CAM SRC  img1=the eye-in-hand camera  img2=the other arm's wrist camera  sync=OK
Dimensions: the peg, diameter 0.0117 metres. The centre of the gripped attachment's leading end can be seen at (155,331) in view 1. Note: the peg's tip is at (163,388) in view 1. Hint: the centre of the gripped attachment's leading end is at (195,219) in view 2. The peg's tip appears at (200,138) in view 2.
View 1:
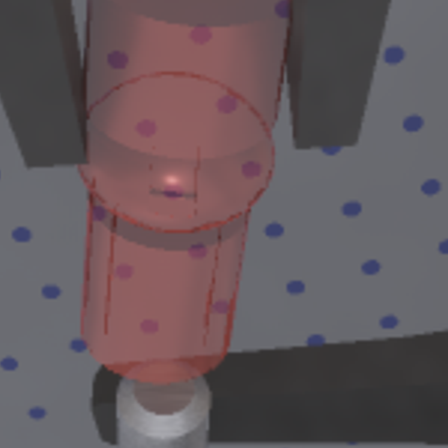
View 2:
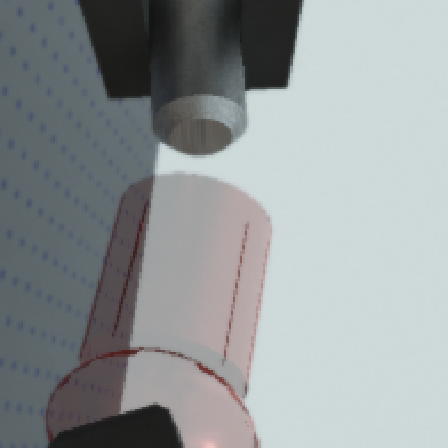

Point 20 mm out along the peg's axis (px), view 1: (166,292)
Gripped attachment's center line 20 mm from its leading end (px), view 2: (162,376)
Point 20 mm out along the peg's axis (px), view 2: (210,286)
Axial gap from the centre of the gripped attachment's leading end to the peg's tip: 10.6 mm
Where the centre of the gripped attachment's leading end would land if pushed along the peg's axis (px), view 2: (191,144)
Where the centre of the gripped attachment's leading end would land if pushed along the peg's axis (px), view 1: (154,379)
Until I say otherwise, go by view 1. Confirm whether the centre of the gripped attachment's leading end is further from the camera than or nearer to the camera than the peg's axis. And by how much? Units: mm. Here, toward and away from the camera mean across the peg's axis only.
Further, 1.2 mm
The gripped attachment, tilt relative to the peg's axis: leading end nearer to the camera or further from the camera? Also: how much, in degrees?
Nearer, 12°
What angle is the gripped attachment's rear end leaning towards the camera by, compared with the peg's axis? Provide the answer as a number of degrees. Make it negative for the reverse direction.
-12
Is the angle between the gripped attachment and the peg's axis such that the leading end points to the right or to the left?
Left
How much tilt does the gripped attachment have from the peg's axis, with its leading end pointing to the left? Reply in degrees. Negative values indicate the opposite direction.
+4
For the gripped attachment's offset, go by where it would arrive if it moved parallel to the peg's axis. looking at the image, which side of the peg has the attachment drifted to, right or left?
left
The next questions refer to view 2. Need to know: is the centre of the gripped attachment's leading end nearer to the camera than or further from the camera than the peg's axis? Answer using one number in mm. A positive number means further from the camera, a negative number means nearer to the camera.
+1.2
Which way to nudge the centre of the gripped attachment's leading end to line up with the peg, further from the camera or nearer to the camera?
Nearer
